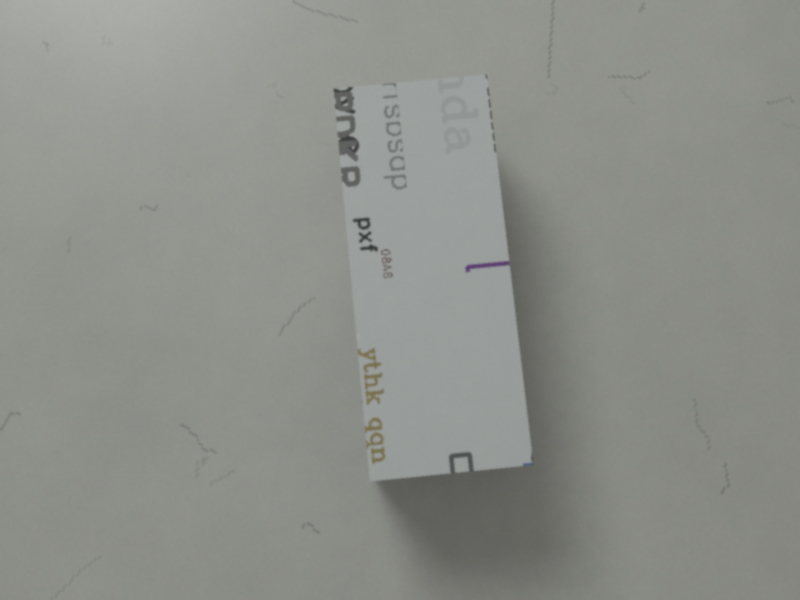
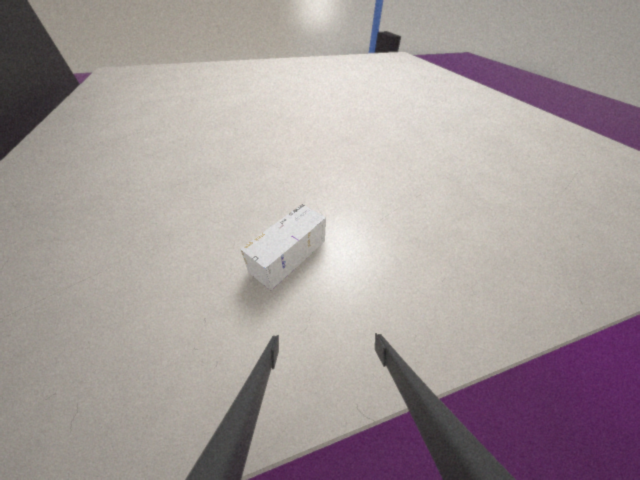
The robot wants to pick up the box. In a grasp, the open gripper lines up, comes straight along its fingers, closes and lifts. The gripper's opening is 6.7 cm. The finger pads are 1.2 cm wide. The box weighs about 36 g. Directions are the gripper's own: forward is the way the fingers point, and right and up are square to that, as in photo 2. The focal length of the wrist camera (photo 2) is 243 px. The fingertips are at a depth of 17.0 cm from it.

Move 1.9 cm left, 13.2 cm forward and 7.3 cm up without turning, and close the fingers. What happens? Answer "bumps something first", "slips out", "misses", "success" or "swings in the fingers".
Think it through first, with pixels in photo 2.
Open fingertips: [277, 233] and [332, 233]
Their height above the table: 1.5 cm
Way in: a finger hits the box at [271, 239].
Answer: bumps something first
